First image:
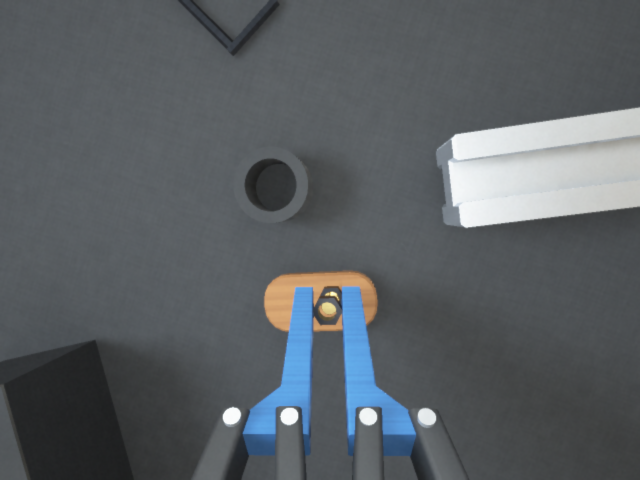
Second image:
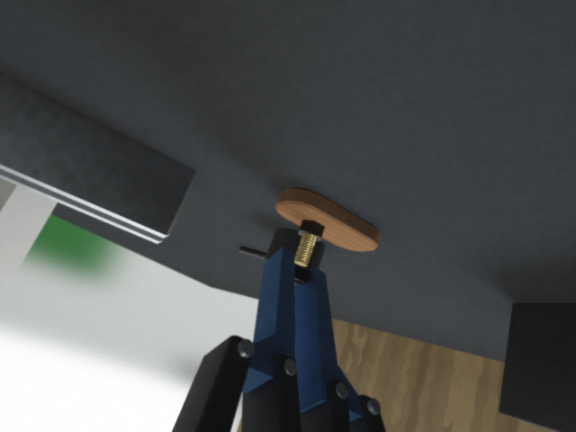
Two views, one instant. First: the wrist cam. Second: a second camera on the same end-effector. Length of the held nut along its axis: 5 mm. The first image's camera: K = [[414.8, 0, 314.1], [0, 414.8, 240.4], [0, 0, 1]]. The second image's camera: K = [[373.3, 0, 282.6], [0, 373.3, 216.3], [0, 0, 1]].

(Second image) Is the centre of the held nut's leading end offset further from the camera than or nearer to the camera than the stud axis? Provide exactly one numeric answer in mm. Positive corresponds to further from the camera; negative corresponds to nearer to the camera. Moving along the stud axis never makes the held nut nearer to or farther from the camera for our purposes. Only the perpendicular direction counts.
0

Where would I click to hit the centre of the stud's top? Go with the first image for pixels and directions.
[329, 307]

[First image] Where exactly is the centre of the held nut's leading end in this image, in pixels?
[328, 308]

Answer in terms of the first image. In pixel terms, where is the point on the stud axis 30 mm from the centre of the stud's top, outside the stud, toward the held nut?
[322, 329]

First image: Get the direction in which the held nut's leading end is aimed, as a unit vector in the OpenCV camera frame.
[0.11, -0.07, 0.99]

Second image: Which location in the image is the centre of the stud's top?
[300, 263]

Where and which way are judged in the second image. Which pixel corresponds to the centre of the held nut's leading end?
[299, 268]

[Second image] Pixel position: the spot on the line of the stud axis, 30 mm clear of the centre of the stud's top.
[275, 338]

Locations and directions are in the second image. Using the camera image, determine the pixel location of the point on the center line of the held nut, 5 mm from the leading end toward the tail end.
[295, 280]

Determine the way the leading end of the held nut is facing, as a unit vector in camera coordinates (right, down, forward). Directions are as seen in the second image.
[0.32, -0.89, 0.32]

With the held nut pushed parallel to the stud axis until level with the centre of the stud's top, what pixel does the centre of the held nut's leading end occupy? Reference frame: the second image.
[300, 263]

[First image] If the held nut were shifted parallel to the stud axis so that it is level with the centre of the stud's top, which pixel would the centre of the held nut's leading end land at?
[328, 307]

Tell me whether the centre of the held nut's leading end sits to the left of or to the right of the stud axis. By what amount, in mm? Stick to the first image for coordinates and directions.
0 mm
